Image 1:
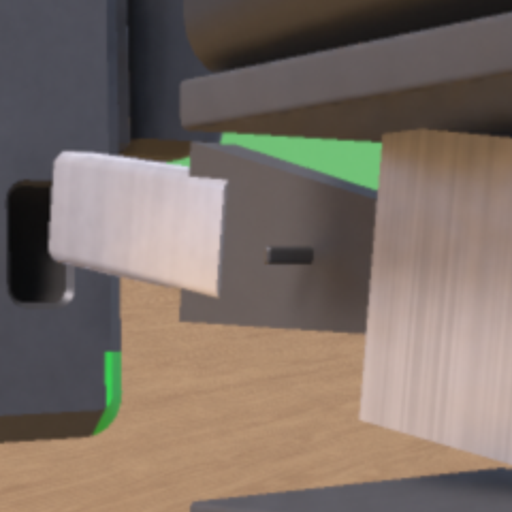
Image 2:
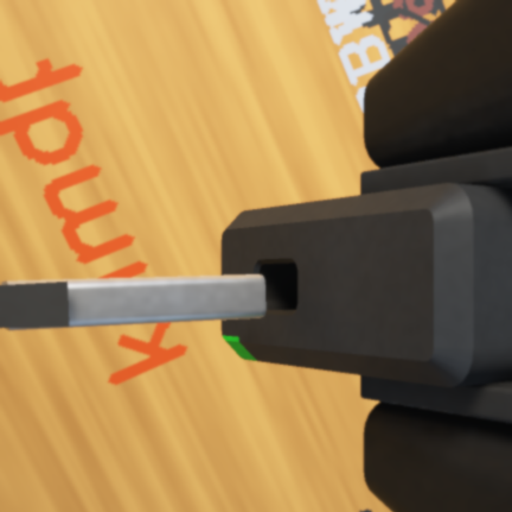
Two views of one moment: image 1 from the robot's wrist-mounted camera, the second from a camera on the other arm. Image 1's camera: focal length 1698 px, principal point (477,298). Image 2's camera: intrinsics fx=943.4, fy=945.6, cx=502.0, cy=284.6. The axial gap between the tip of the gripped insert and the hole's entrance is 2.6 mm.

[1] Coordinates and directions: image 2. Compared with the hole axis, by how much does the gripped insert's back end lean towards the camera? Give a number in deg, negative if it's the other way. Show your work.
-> If it were straight, the gripped insert would be seen about 64° from end-on
It's seen about 73° from end-on
Its back end leans 73 - 64 = 9° away from the camera, so its tip points towards the camera
Answer: -9
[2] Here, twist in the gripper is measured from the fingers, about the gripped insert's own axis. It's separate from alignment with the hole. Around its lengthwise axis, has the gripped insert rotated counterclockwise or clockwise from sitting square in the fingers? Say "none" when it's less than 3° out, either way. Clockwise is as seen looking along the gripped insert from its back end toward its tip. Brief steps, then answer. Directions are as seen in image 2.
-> Across its tip, its midline runs from (252,274) to (253,317)
Square in the fingers, that would run from (252,274) to (253,317)
So it's rolled about 0°
Answer: none
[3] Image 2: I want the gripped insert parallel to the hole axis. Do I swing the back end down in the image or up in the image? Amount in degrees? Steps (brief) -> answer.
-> Tip at (253,295)
10 mm back along its center line: (96,301)
If it were straight, that would be at (102,297)
The difference has a component of 4.9 px down in the image
At about 16.02 px/mm, that's 4.9 / 16.02 = 0.3 mm
Its back end leans asin(0.3 / 10) = 2° that way, so its tip points up in the image
Answer: up, 2°
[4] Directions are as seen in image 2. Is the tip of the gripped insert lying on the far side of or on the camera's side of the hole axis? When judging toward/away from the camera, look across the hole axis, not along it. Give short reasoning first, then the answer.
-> Image 2: tip at (253,295), hole at (274,286)
Image 1: tip at (74,206), hole at (40,244)
Let g be the gap along the axis, d the offset away from image 2's camera, and s the offset downward in image 2
s ≈ 0.6 mm
In image 2 it looks 1.4 mm out along the axis: 0.89 g + 0.45 d = 1.4
In image 1 it looks -1.8 mm across the axis (down is positive): 1.0 d + 0.09 s = -1.8
Solving: g = 2.5 mm, d = -1.9 mm
Answer: camera's side
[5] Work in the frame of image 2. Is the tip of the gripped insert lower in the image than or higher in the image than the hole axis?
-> lower
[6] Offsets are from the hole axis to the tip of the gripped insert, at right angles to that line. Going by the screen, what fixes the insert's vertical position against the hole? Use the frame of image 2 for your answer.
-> Bring it higher
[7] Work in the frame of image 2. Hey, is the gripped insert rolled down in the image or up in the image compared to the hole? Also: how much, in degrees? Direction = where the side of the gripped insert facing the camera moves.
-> 0°
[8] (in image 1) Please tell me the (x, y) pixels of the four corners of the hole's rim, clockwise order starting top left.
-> (10,184), (67,187), (69,302), (12,303)
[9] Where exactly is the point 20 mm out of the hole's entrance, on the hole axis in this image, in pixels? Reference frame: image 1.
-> (256,225)
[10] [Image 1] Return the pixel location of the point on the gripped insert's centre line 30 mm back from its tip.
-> (464,282)
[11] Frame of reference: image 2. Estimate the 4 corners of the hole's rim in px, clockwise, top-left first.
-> (254,263), (296,262), (296,311), (254,309)
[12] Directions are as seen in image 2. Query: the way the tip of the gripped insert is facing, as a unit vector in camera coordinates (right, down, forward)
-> [0.85, -0.03, 0.52]
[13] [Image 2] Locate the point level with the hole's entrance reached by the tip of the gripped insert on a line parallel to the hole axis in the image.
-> (287,295)
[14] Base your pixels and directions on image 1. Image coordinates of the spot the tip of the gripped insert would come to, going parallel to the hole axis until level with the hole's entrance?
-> (50,209)
